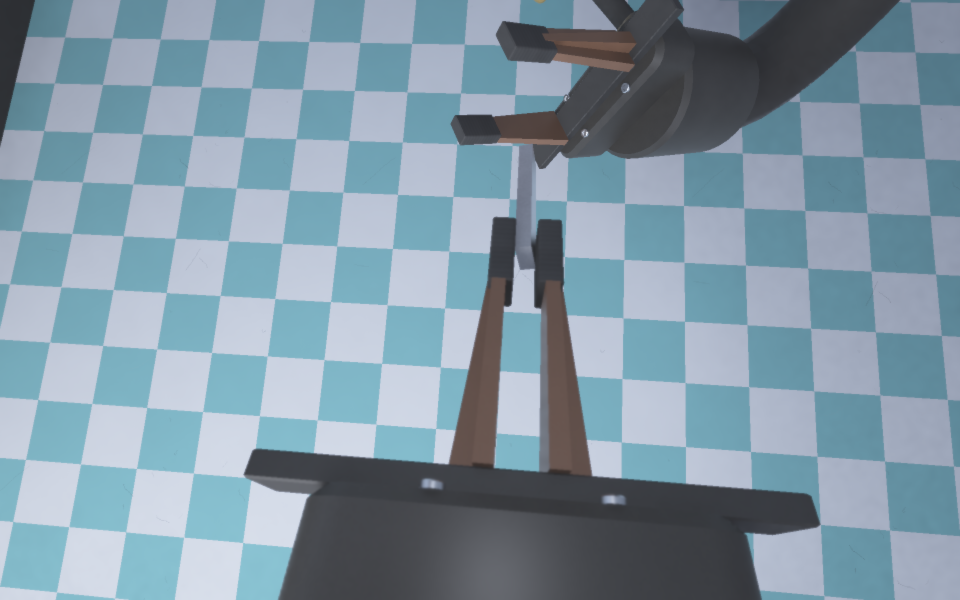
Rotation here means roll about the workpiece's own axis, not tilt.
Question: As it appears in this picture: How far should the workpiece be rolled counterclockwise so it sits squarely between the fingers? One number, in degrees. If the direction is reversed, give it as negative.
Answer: -13
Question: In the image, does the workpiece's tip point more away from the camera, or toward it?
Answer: away
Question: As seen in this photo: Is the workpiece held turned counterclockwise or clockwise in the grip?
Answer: counterclockwise
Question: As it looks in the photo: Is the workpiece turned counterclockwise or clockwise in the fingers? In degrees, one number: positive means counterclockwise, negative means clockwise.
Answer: 13
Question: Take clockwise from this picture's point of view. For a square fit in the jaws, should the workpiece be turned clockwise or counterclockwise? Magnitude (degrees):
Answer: clockwise, 13°
